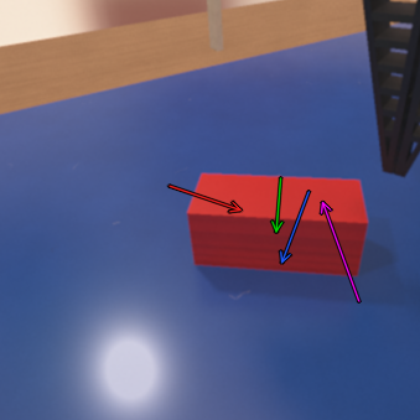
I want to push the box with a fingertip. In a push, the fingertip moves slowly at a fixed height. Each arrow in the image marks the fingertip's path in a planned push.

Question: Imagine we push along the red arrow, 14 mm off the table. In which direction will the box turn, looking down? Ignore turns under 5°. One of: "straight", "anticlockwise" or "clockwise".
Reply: straight
